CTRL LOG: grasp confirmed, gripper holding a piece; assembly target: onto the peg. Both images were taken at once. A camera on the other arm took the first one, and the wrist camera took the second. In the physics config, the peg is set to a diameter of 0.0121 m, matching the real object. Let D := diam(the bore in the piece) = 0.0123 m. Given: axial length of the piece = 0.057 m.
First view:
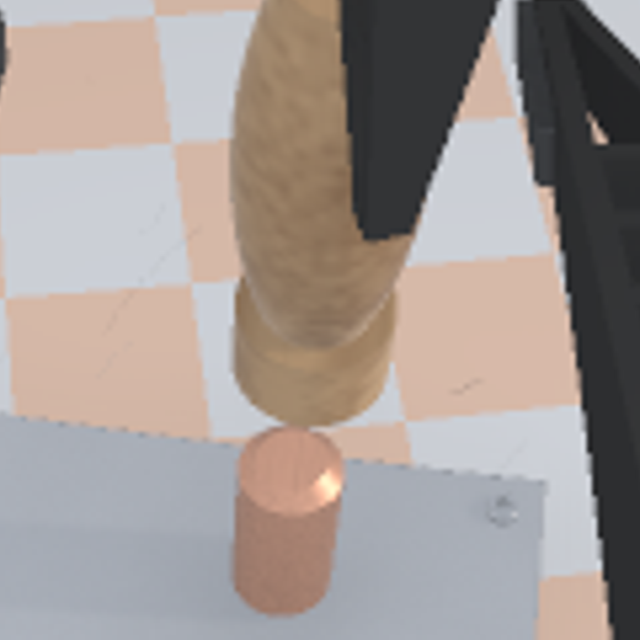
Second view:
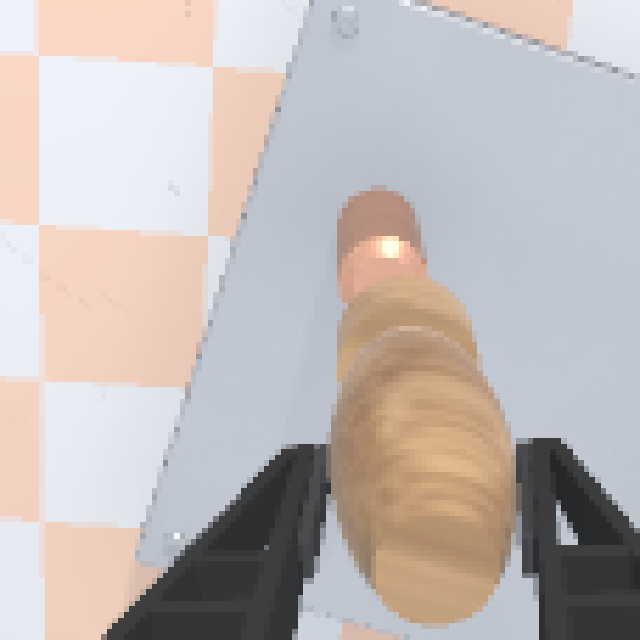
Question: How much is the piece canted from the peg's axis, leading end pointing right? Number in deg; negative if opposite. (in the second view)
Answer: 0

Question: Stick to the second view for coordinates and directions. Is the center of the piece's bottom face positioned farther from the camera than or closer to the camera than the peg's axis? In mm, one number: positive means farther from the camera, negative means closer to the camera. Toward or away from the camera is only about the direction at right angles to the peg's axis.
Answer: 0

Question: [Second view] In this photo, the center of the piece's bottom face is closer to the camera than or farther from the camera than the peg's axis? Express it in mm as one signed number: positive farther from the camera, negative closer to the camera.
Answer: 0
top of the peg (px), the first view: [292, 459]
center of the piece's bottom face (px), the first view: [310, 362]
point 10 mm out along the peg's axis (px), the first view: [296, 410]
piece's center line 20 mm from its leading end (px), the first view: [322, 244]
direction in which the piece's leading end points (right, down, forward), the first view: [0.01, 0.68, 0.73]
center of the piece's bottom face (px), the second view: [404, 340]
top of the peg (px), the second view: [383, 285]
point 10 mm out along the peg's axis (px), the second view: [386, 311]
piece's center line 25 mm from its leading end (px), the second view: [416, 423]
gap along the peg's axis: 21 mm
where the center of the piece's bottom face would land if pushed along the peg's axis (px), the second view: [397, 282]
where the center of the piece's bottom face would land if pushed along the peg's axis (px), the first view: [299, 472]
